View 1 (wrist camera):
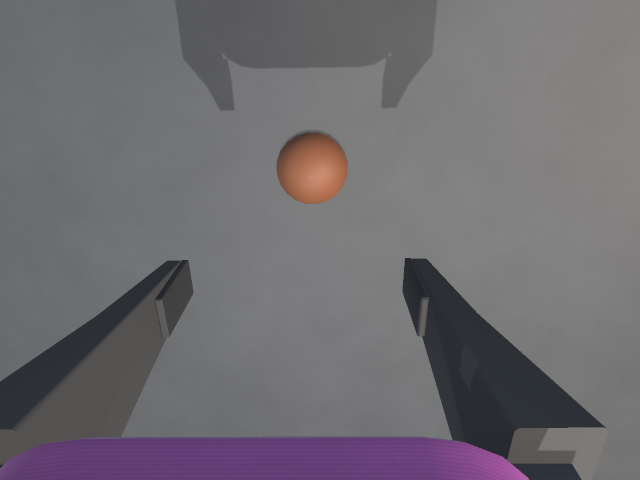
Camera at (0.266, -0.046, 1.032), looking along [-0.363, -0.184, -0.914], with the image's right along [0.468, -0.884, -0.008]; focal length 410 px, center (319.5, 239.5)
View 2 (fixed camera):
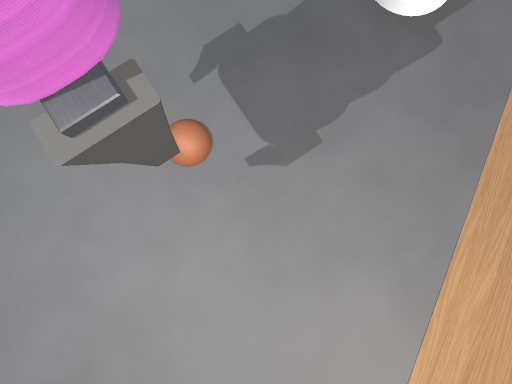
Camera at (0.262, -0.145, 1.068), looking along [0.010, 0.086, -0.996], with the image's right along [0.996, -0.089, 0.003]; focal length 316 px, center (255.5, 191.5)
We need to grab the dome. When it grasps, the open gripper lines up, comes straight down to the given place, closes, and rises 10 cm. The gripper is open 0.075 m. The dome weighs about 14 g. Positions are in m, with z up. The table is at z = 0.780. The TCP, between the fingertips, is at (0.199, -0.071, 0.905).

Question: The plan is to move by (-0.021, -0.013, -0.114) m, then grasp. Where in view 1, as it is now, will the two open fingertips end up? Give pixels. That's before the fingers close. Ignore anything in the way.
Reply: (251, 223) and (369, 222)

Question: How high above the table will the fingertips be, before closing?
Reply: 0.011 m

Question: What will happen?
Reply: The fingers miss it, and close on air.

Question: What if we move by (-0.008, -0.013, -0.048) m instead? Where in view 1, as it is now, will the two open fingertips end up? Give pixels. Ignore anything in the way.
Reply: (240, 252) and (399, 251)

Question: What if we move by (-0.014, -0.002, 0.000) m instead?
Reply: (184, 308) and (388, 307)

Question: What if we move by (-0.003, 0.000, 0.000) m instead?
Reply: (188, 283) and (398, 282)

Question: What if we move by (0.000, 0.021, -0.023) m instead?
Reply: (158, 225) and (347, 223)
